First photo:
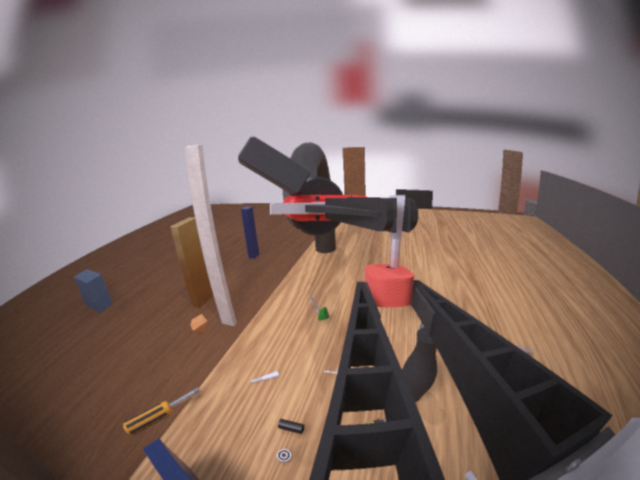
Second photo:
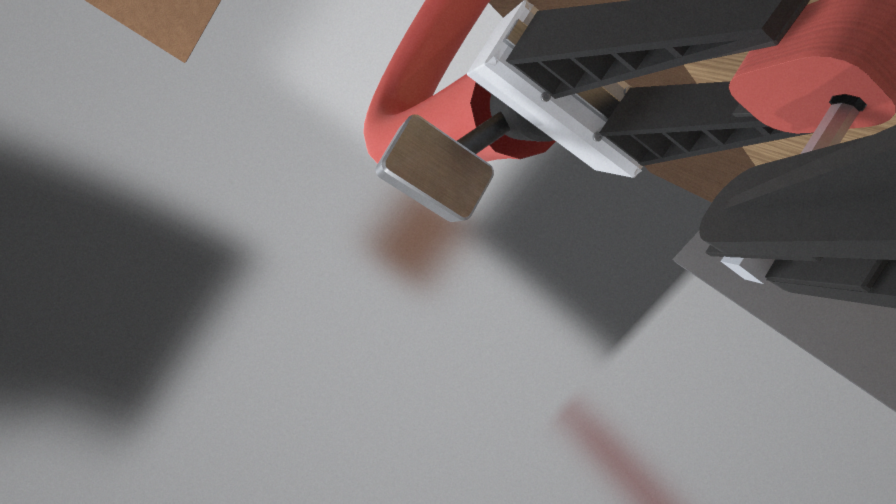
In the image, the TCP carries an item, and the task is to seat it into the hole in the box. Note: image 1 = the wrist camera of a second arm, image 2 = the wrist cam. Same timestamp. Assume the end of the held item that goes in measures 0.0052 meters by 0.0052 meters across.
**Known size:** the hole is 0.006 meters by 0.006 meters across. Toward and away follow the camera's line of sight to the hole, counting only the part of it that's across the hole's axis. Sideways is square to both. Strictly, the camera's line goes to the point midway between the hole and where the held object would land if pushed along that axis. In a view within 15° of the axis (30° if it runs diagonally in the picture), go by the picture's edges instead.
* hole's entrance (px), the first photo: (391, 267)
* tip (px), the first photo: (394, 266)
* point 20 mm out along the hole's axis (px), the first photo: (393, 233)
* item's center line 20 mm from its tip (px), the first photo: (396, 232)
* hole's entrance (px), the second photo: (847, 103)
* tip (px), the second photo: (843, 110)
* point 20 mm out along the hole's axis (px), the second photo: (797, 183)
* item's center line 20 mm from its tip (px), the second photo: (794, 188)
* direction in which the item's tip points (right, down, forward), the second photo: [0.52, -0.85, -0.02]
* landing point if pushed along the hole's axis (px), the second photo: (845, 108)
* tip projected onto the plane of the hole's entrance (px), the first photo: (394, 267)

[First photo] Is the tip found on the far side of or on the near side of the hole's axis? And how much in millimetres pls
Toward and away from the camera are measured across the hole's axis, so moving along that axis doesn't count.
0.8 mm to the near side

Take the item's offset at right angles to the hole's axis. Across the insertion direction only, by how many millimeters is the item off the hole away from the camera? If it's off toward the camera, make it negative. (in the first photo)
-0.8 mm
